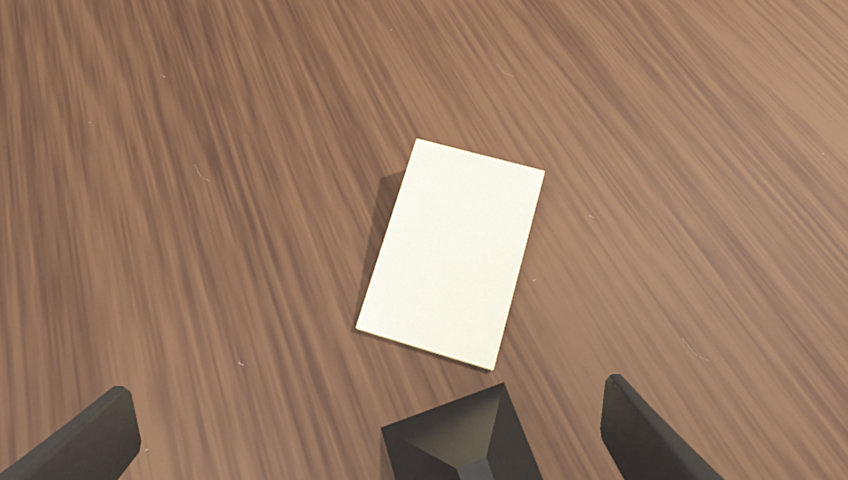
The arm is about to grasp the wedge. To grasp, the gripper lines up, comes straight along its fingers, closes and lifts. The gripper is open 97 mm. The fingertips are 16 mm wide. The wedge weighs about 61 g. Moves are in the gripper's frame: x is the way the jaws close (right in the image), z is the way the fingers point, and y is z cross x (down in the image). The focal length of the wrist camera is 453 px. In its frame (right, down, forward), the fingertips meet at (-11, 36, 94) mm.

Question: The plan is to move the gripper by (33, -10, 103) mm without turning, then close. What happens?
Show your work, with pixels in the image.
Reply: Open fingertips: (355, 238) and (584, 233)
Their height above the table: 21 mm
Way in: clear.
Between the pads: nothing. They close 2 mm short of it.
Answer: The fingers miss it, and close on air.

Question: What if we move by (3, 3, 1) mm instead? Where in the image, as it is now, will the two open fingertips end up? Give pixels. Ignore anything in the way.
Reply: (155, 425) and (610, 413)

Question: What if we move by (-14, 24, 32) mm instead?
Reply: (167, 417) and (502, 409)

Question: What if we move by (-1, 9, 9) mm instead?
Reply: (161, 426) and (577, 415)

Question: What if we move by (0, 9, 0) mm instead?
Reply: (143, 455) and (599, 443)

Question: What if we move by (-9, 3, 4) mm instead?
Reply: (108, 420) and (553, 408)
